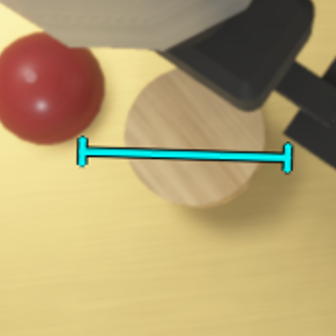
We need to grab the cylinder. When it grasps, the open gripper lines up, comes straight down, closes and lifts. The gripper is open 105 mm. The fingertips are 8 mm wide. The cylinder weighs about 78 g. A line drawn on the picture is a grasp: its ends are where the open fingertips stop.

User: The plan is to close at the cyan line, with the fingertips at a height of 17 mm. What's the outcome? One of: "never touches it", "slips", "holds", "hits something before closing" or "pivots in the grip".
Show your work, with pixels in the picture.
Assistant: Open fingertips: (82, 151) and (287, 157)
Way in: clear.
The fingers overlap it by 18 mm from their tips.
Width at the pads: 67 mm
Once gripped, the pads press on it about 5° from head-on.
Weight: about 78 g
Center of mass: (197, 138), 8 mm horizontally from the middle of where it's gripped
The pads can hold that.
Answer: holds
